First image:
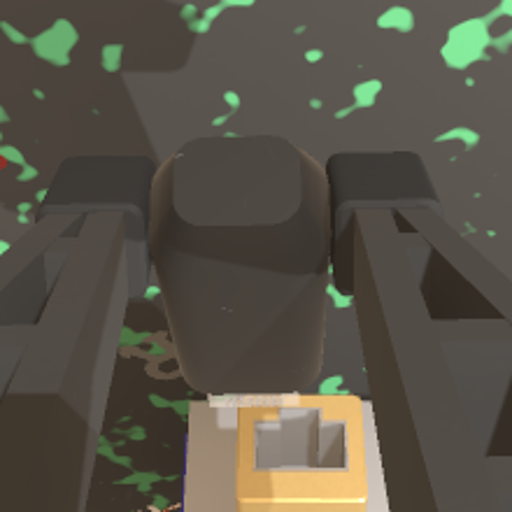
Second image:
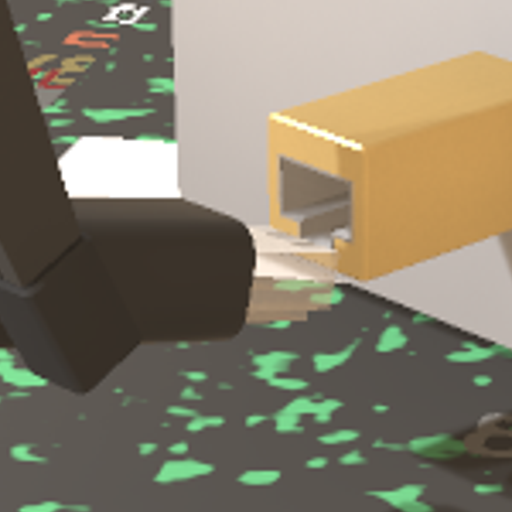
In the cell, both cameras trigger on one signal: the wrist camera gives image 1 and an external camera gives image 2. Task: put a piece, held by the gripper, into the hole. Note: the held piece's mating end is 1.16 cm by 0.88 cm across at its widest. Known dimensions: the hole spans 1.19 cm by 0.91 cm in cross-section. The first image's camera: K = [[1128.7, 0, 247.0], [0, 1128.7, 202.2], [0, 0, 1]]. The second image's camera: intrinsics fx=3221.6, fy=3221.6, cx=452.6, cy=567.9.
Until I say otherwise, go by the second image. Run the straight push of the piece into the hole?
Not yet. Tilt the piece's tail end 13 deg toward the bottom of the picture and 8 deg further from the camera, pivoting on its tip. Shift the piece 7.0 mm toward the top of the picture and 3.3 mm further from the camera. Then slide it straight in.
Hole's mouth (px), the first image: (300, 445)
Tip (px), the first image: (254, 383)
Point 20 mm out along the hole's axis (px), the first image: (302, 357)
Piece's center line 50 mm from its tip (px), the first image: (239, 203)
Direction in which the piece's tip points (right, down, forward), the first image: [0.03, 0.48, 0.88]
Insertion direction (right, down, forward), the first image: [0.02, 0.69, 0.72]
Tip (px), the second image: (301, 267)
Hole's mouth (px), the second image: (315, 198)
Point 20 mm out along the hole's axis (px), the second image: (182, 242)
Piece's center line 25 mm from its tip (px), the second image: (135, 270)
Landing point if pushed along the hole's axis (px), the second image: (351, 250)
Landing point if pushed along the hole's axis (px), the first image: (255, 415)
